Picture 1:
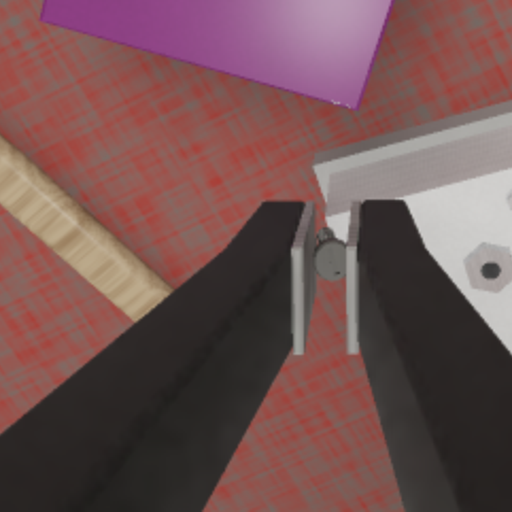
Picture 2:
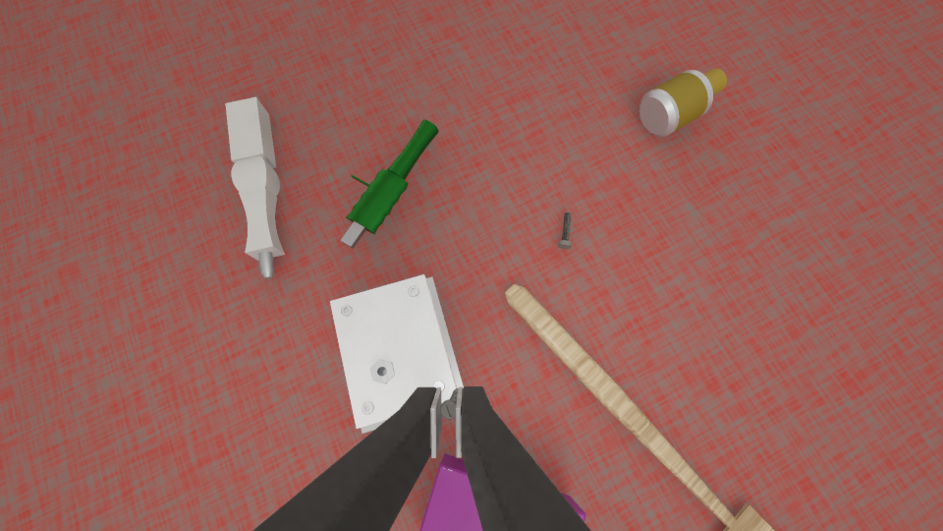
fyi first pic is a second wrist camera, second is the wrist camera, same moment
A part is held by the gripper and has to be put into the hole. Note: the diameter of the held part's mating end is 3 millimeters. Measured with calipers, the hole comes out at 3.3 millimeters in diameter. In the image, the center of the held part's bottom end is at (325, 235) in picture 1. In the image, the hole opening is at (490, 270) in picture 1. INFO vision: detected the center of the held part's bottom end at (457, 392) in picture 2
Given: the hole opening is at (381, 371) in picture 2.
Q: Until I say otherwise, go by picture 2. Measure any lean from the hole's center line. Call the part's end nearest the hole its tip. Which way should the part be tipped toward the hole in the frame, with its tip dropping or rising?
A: dropping
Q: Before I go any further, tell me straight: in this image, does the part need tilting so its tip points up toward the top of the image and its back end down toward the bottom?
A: No
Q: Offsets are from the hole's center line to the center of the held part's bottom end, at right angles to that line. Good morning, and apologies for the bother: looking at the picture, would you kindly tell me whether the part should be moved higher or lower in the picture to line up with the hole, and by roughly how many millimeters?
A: Higher, by 7.1 mm
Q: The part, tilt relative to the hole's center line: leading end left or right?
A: right
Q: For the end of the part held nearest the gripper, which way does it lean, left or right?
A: left
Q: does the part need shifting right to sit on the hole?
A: no
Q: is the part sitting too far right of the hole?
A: yes
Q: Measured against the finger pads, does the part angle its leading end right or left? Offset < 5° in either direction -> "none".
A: right
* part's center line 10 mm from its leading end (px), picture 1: (330, 251)
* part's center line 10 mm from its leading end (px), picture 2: (452, 403)
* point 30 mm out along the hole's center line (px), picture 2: (358, 367)
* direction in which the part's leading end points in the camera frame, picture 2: [0.13, -0.08, 0.99]
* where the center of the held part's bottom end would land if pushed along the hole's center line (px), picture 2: (457, 392)
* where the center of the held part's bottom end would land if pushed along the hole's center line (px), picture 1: (326, 232)
